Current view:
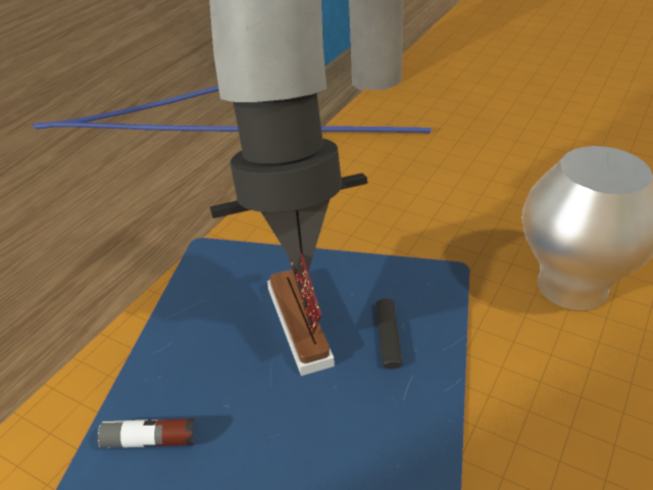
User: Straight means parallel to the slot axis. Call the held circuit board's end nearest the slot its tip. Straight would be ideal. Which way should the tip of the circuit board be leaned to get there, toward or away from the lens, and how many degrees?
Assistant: Toward the lens, 31°

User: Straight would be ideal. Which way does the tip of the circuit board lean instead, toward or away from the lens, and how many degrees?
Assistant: Away from the lens, 31°

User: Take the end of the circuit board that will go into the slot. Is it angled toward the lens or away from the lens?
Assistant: Away from the lens

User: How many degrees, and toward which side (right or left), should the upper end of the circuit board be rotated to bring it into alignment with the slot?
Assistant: 5° to the left

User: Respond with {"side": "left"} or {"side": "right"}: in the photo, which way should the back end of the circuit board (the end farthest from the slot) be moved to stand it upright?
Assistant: {"side": "left"}
